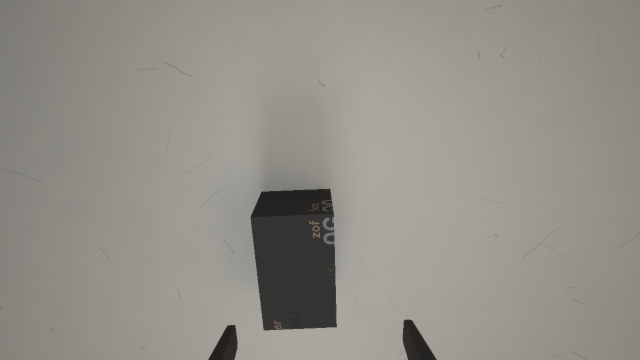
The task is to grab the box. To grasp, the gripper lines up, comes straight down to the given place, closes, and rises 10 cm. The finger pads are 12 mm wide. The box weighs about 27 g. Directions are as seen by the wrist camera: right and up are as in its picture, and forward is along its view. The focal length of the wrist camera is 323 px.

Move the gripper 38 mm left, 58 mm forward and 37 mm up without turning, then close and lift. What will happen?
A finger hits the box on the way in.

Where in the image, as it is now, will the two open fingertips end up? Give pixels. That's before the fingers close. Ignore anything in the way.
(196, 221) and (311, 218)

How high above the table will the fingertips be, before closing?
14 mm
